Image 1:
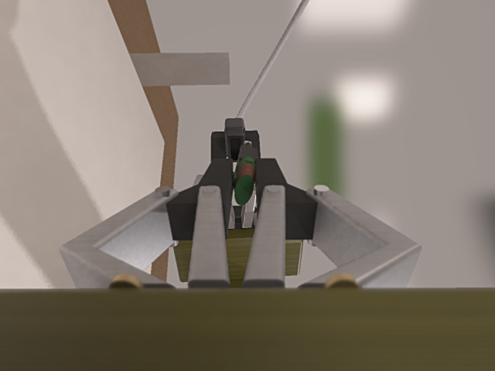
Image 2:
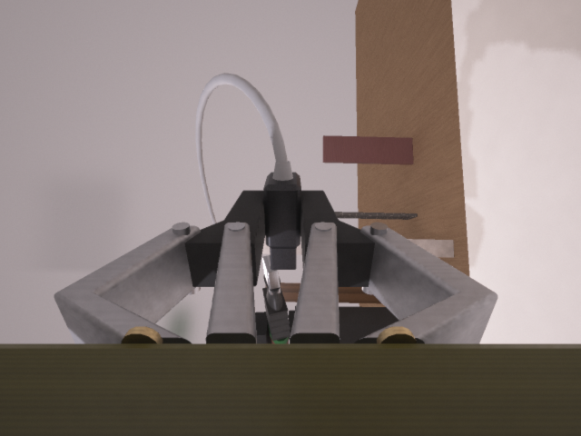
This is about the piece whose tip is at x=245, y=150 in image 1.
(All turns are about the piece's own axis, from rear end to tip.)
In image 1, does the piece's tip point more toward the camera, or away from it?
Away

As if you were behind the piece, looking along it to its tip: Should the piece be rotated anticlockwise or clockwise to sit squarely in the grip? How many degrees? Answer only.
14 deg anticlockwise
